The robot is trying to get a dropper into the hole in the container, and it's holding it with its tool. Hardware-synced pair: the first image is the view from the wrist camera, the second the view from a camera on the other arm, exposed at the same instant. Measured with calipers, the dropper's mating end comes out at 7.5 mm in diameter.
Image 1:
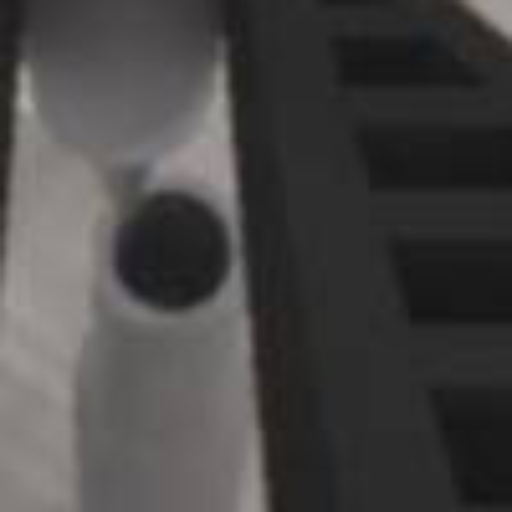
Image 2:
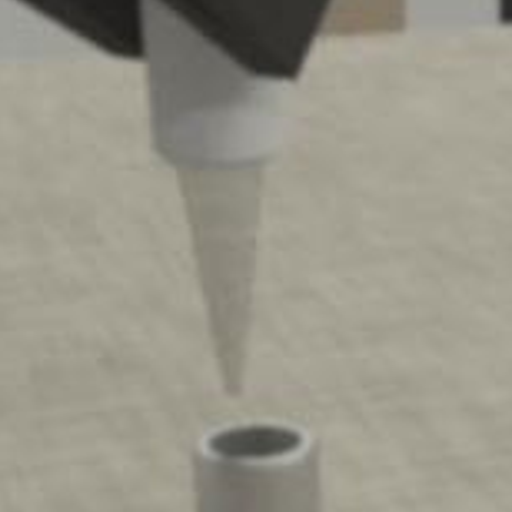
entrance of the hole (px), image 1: [171, 249]
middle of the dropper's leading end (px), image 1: [122, 211]
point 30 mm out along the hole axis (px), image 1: [181, 64]
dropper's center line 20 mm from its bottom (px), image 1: [122, 89]
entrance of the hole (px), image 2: [255, 441]
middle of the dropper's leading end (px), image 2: [233, 393]
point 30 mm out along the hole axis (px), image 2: [236, 101]
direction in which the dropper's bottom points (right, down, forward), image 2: [0.00, 0.92, 0.39]
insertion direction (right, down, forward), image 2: [0.00, 0.92, 0.39]
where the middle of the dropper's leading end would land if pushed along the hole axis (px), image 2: [235, 430]
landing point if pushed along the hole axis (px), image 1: [122, 229]
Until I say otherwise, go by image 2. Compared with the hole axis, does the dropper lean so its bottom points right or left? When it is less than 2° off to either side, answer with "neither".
neither
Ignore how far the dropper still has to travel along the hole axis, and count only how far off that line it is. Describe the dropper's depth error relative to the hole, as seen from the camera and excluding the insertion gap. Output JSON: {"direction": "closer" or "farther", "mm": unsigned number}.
{"direction": "farther", "mm": 3.2}
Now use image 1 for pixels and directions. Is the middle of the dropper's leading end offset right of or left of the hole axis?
left
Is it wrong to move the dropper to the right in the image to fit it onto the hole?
No
